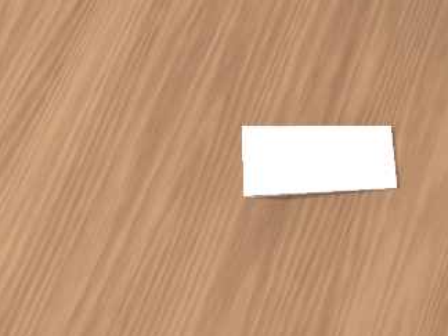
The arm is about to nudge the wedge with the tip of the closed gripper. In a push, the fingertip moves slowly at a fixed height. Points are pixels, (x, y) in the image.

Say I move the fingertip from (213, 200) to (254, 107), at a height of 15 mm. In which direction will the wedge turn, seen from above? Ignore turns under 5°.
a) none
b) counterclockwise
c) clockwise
c
